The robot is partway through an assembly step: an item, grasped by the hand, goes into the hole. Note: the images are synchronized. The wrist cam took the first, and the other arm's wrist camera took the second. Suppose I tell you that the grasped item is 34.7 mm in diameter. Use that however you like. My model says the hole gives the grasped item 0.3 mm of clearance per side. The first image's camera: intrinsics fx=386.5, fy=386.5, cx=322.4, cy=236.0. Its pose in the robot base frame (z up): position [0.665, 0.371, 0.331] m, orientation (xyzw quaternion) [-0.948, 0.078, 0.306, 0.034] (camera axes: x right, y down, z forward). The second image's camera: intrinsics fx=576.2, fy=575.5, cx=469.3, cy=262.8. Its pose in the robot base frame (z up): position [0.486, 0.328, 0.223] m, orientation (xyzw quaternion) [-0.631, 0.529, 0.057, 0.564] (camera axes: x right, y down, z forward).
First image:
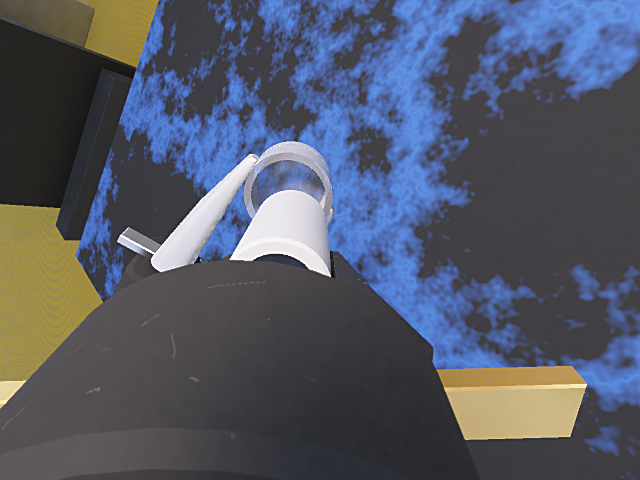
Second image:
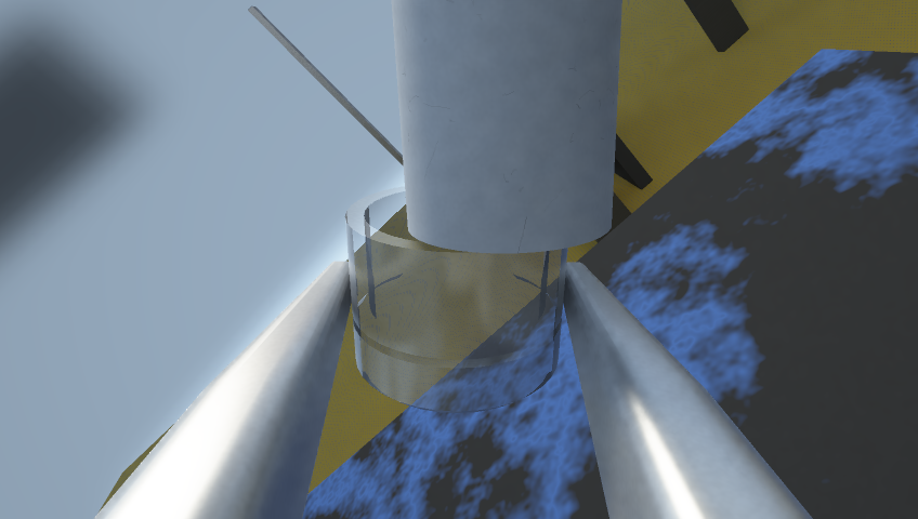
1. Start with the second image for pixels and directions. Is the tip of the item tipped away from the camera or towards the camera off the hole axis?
Towards
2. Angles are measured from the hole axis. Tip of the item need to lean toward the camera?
No
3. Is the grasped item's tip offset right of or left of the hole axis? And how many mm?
Right, 9.2 mm
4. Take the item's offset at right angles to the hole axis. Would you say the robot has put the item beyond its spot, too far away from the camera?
No
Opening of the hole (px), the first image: x=288, y=197
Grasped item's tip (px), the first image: x=291, y=225
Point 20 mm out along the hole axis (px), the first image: x=285, y=211
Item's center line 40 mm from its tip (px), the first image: x=284, y=255
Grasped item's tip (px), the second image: x=508, y=221
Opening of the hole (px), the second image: x=458, y=211
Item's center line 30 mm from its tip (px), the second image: x=506, y=35
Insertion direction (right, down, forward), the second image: [-0.01, 0.92, 0.39]
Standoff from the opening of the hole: 1.6 mm
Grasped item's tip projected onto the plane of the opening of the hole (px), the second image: x=508, y=230
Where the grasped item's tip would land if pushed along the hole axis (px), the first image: x=291, y=224
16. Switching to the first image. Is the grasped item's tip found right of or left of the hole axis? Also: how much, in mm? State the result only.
Right, 4.0 mm
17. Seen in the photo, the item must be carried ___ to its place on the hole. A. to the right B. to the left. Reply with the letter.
B
